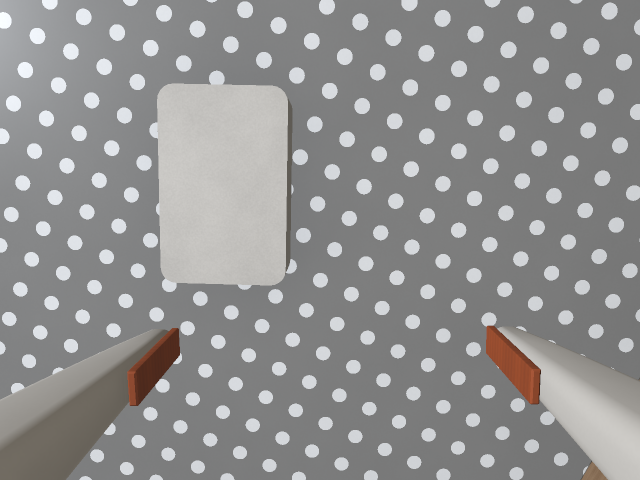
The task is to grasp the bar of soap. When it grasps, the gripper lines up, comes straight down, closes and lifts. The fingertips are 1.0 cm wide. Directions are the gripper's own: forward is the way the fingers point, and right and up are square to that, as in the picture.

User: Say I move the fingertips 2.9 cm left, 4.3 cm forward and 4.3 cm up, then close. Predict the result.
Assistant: It's held firmly, and lifts cleanly.

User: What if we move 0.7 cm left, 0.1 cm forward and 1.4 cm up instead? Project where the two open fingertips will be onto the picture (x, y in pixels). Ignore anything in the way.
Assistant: (157, 301) and (465, 298)

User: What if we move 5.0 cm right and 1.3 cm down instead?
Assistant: (327, 376) and (634, 374)

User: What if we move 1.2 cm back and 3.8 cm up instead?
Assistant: (160, 235) and (502, 231)

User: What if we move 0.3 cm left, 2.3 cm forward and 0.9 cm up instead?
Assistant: (190, 298) and (460, 295)

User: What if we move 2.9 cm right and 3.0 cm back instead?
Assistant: (250, 377) and (626, 374)

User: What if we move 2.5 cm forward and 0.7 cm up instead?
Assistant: (198, 302) and (465, 300)

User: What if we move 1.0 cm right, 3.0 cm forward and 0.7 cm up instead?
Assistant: (226, 299) and (488, 297)
